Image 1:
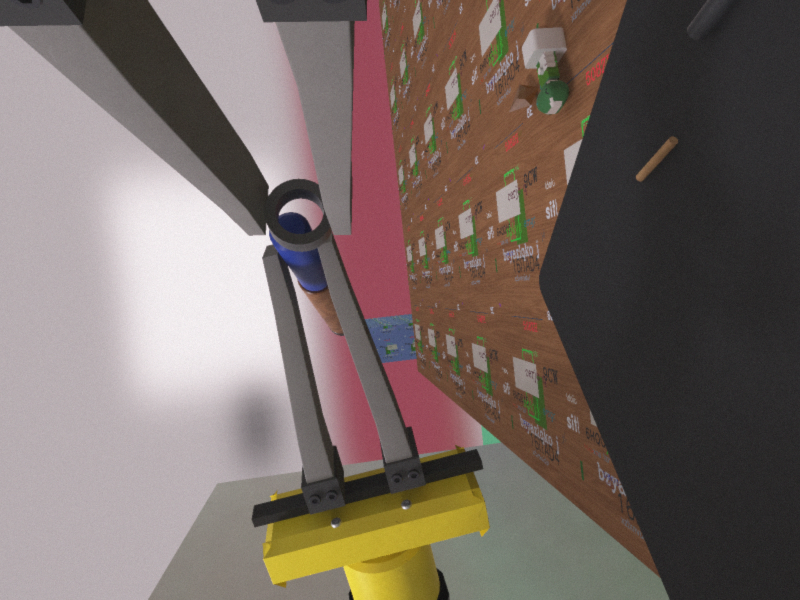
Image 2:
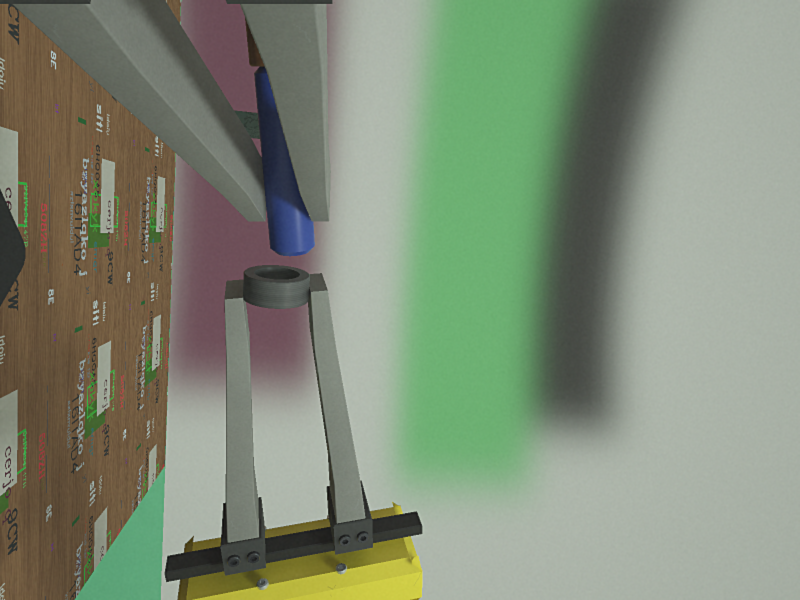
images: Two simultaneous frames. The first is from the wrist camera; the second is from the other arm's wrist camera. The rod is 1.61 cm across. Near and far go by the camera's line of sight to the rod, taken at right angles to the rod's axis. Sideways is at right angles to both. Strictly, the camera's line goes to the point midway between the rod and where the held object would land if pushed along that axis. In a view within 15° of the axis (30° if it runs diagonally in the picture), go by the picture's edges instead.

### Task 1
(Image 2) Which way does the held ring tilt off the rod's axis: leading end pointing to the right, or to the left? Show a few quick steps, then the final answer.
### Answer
Leading end at [277, 273]
10 mm back along its center line: [275, 299]
If it were straight, that would be at [279, 298]
The difference has a component of 3.5 px to the left
At about 2.74 px/mm, that's 3.5 / 2.74 = 1.3 mm
Its back end leans asin(1.3 / 10) = 7° that way, so its leading end points to the right
Final answer: right
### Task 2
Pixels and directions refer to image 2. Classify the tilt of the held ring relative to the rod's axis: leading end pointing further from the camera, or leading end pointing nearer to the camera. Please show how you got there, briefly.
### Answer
Leading end at [277, 273]
10 mm back along its center line: [275, 299]
If it were straight, that would be at [279, 298]
The difference has a component of 0.6 px nearer to the camera
At about 1.0 px/mm, that's 0.6 / 1.0 = 0.6 mm
Its back end leans asin(0.6 / 10) = 3° that way, so its leading end points further from the camera
Final answer: further
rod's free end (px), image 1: [288, 229]
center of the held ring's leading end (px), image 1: [301, 220]
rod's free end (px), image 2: [292, 251]
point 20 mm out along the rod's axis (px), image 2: [296, 301]
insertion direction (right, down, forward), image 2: [0.00, -0.92, -0.38]
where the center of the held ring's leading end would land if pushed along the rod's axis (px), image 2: [275, 251]
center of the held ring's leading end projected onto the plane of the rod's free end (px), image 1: [305, 228]
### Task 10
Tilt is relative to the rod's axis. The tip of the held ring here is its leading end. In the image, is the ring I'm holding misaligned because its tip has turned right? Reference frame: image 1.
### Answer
No
